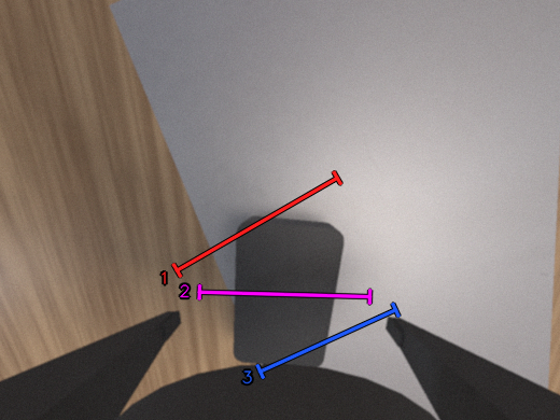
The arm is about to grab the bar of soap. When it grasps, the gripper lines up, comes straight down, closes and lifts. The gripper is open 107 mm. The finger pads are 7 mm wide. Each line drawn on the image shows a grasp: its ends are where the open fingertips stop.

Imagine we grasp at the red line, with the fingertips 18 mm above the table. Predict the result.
It slips out as the fingers close.
